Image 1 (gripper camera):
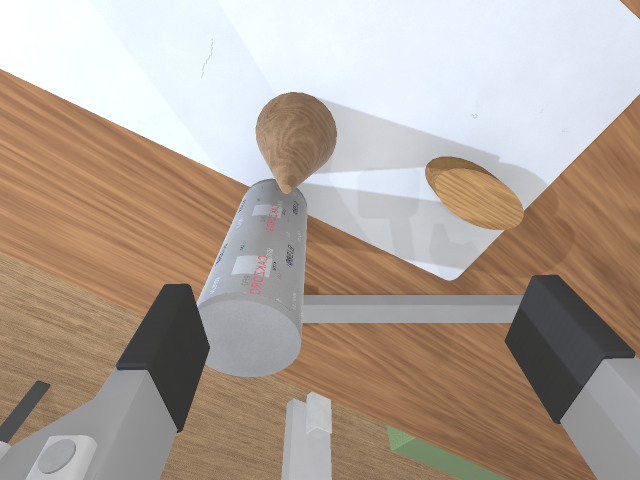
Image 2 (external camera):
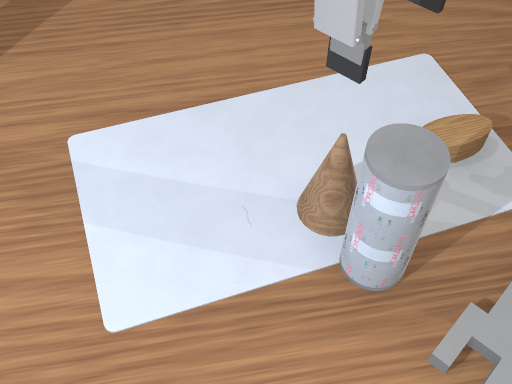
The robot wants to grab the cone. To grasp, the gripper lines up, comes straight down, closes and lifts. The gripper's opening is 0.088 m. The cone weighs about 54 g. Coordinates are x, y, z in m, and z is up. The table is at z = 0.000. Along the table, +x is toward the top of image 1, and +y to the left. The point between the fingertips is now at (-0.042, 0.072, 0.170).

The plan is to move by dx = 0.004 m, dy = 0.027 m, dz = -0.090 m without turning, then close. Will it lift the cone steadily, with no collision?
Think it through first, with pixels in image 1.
Open fingertips: (199, 180) and (372, 176)
Their height above the table: 0.080 m
Way in: clear.
The fingers overlap it by 0.013 m from their tips.
Width at the pads: 0.011 m
Once gripped, the pads press on it about 15° from head-on.
Weight: about 54 g
Center of mass: (294, 146), 0.000 m horizontally from the middle of where it's gripped
The pads can hold that.
Answer: Yes

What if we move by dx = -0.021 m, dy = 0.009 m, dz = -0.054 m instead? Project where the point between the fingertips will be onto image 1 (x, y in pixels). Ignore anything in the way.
(321, 260)

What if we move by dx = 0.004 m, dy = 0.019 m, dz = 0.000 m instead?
(290, 305)

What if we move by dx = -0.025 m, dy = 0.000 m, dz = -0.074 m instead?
(339, 243)

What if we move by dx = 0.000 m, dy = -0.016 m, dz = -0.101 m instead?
(367, 177)

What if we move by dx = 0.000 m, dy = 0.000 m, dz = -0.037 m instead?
(347, 242)

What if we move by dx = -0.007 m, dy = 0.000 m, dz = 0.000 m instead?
(357, 332)
